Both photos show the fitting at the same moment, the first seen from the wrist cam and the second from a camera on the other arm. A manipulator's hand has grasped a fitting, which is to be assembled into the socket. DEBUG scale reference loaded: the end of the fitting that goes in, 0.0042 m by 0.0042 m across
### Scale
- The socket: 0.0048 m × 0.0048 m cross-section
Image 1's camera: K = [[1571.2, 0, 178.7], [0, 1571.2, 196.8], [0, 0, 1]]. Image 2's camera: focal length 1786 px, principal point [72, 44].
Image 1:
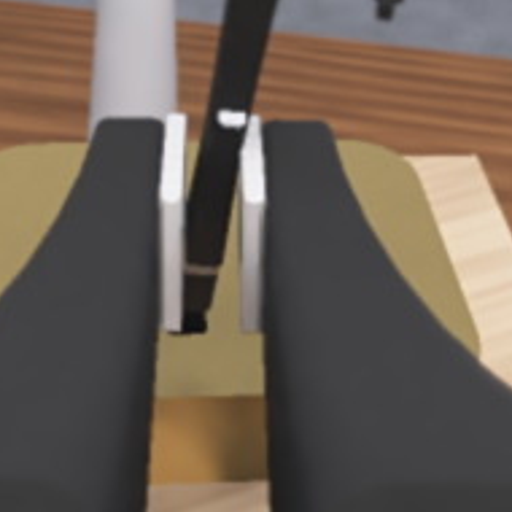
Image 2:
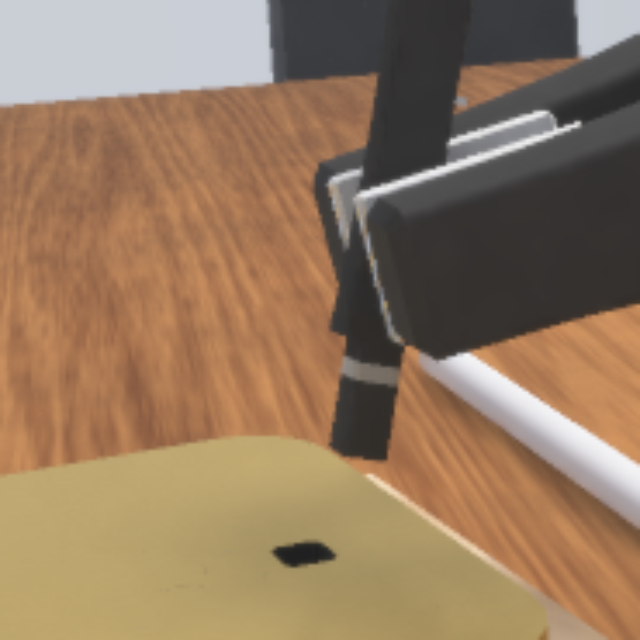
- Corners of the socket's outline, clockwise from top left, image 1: [162, 308], [204, 307], [208, 334], [165, 335]
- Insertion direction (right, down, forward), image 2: [0.08, 0.99, 0.09]
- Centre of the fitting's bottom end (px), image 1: [191, 296]
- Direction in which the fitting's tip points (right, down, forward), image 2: [-0.17, 0.99, -0.03]
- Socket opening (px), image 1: [185, 321]
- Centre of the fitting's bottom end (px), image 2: [357, 454]
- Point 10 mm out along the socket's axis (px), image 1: [188, 249]
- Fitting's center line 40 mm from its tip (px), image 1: [245, 21]

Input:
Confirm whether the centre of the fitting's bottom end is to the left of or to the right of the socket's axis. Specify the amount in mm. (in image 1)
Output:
Right, 0.6 mm
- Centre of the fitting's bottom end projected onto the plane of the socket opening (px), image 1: [189, 353]
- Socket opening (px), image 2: [303, 553]

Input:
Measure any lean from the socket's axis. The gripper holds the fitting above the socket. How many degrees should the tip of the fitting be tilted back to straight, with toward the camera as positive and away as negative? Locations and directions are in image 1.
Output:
+15°

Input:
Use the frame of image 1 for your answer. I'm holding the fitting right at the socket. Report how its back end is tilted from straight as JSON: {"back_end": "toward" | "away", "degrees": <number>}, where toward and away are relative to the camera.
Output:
{"back_end": "toward", "degrees": 15}

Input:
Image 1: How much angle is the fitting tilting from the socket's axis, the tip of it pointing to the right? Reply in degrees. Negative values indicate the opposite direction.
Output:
-5

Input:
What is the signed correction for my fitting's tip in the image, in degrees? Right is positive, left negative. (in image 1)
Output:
5°
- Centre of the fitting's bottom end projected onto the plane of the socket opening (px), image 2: [363, 542]

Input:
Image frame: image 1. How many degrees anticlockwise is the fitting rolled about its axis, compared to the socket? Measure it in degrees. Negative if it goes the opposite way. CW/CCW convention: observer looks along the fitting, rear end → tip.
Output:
-5
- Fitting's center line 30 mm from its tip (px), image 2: [413, 111]

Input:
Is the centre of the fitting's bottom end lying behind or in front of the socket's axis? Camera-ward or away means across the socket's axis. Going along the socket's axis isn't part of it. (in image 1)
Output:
In front

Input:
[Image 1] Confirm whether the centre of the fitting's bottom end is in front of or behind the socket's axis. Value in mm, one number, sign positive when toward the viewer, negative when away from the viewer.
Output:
5.6
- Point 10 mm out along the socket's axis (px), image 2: [295, 440]

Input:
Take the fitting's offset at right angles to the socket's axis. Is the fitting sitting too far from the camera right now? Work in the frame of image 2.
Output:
Yes

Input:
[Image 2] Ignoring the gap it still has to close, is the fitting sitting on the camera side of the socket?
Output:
No
